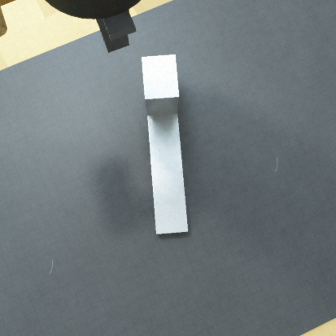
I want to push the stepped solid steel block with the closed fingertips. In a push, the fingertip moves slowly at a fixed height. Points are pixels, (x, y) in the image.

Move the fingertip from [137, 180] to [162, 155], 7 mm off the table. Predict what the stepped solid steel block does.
It slides, and turns counterclockwise by about 20° (seen from above).
